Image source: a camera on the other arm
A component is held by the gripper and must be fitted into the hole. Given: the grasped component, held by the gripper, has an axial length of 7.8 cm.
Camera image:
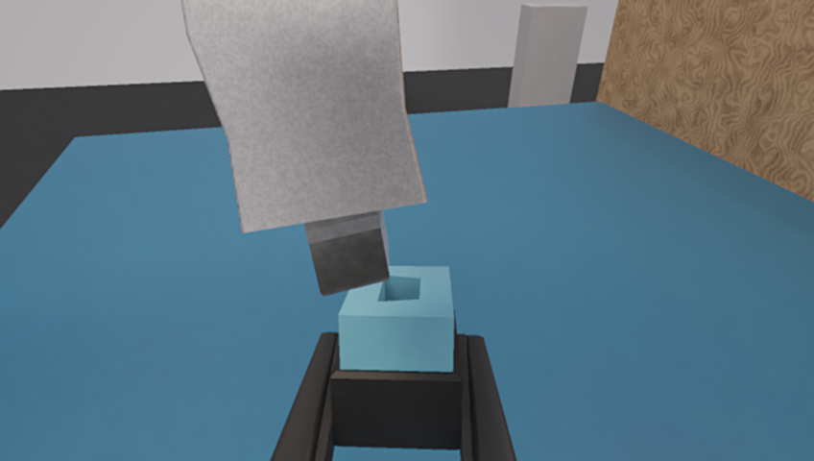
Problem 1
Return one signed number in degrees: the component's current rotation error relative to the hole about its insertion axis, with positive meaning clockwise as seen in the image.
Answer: -5
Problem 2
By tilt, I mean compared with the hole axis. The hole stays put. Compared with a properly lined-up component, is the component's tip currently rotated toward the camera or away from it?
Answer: The tip is rotated 3° away from the camera.
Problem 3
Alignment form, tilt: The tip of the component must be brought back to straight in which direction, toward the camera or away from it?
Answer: The tip must be brought back 3° toward the camera.
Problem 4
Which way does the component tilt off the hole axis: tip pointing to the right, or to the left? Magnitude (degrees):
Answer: Right, 9°
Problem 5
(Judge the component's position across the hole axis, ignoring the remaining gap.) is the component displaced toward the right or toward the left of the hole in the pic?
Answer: toward the left
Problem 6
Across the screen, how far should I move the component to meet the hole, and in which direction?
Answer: 6 mm to the right
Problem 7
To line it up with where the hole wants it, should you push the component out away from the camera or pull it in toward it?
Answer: Push out
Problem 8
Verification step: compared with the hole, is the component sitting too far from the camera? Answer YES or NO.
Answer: NO
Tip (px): (359, 267)
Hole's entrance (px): (400, 287)
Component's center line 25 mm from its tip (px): (308, 18)
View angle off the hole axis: 69°
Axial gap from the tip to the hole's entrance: 16 mm
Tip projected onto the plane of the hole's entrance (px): (362, 395)
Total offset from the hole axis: 34 mm
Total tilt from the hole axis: 10°
